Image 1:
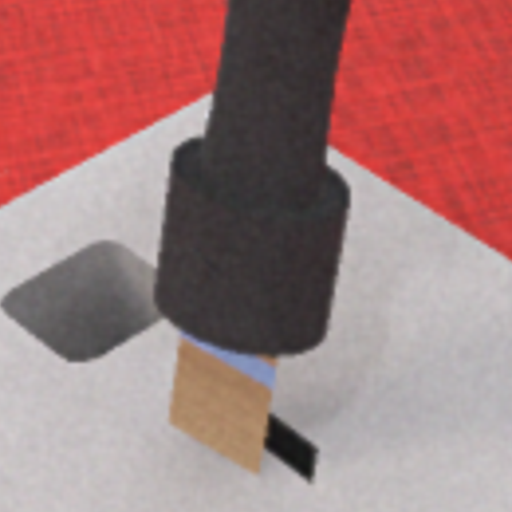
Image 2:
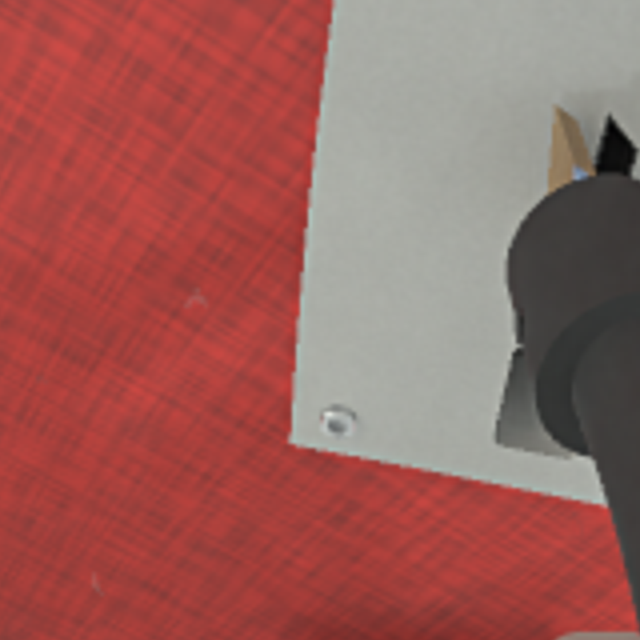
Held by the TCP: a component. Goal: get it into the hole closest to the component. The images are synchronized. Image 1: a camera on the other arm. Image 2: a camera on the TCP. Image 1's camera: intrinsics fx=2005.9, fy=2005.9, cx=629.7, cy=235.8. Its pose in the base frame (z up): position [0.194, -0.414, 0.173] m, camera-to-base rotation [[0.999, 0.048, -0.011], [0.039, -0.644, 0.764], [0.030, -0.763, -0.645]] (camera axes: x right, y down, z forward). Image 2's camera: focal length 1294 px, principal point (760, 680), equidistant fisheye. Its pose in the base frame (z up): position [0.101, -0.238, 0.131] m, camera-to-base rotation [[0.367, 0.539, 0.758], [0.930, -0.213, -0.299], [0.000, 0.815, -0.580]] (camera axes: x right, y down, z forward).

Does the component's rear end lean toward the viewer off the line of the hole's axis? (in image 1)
No

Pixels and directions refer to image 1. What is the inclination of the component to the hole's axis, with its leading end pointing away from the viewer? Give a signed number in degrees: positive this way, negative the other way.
-10

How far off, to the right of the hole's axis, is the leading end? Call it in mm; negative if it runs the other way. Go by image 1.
-5

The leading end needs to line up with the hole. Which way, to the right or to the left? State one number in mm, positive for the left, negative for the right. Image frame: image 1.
-5

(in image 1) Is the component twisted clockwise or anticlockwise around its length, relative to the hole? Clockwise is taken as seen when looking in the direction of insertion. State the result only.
Anticlockwise

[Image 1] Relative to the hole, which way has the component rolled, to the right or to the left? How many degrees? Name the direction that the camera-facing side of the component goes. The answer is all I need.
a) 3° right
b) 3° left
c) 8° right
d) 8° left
c

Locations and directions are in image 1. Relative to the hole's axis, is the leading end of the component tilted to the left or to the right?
Left

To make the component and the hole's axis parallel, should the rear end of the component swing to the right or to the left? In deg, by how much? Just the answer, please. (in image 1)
Left, 14°
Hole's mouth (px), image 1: (274, 435)
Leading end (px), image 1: (219, 445)
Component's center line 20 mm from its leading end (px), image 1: (246, 271)
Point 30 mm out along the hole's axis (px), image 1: (246, 202)
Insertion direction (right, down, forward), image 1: [-0.03, 0.76, 0.65]
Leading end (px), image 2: (561, 154)
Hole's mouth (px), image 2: (607, 184)
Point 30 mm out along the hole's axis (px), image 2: (574, 398)
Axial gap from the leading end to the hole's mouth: 1 mm
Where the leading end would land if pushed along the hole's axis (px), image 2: (561, 151)
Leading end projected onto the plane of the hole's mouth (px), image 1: (220, 449)
